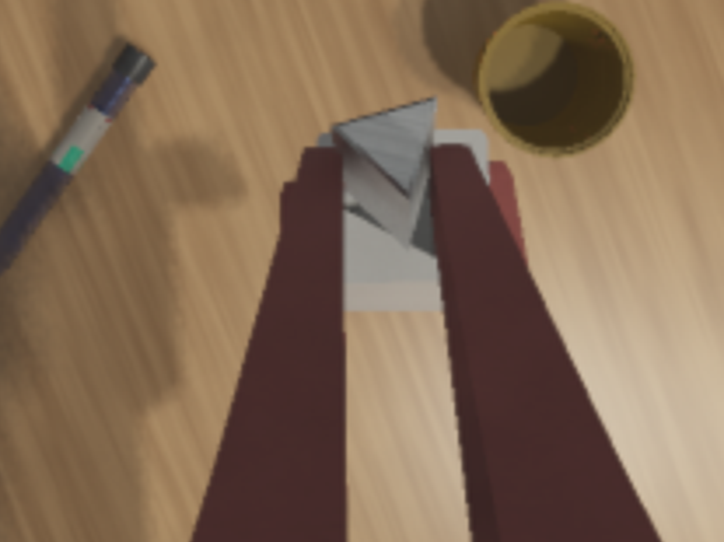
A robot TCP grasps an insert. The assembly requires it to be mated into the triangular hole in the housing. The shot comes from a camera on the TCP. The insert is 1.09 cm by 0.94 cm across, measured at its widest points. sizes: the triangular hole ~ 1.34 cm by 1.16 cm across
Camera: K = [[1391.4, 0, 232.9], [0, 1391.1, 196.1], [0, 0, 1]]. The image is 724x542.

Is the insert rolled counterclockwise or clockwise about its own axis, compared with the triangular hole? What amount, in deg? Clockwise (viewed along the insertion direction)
clockwise, 16°

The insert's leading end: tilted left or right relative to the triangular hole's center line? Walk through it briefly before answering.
Leading end at (393, 200)
20 mm back along its center line: (392, 160)
If it were straight, that would be at (399, 157)
The difference has a component of 6.6 px left
At about 9.81 px/mm, that's 6.6 / 9.81 = 0.7 mm
Its back end leans asin(0.7 / 20) = 2° that way, so its leading end points right
So: right

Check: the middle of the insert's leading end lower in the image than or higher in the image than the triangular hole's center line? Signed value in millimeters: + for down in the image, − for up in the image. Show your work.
Leading end at (393, 200), triangular hole at (402, 205)
Gap along the axis ≈ 7.7 mm
Pushed straight in, it lands at (391, 214)
Its miss has a component of 9.2 px down in the image
Scale that way ≈ 8.0 px/mm
Offset = 9.2 / 8.0 = 1.2 mm
So: +1.2

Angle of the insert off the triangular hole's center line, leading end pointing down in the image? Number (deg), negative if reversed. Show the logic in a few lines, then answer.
Leading end at (393, 200)
20 mm back along its center line: (392, 160)
If it were straight, that would be at (399, 157)
The difference has a component of 2.9 px down in the image
At about 9.44 px/mm, that's 2.9 / 9.44 = 0.3 mm
Its back end leans asin(0.3 / 20) = 1° that way, so its leading end points up in the image
So: -1
